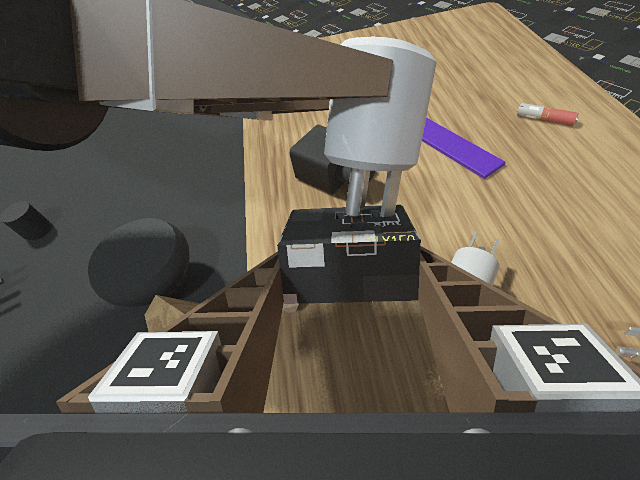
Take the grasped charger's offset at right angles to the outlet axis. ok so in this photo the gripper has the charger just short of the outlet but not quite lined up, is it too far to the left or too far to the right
too far to the right
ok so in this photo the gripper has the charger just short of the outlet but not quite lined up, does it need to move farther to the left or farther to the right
farther to the left
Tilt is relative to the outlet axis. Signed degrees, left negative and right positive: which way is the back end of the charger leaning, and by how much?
+9°
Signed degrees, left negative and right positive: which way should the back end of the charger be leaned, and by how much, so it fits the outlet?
-9°
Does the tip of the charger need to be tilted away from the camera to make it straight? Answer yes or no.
yes
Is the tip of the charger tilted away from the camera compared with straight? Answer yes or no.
no
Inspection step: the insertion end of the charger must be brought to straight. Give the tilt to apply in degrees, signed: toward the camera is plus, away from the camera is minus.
-5°
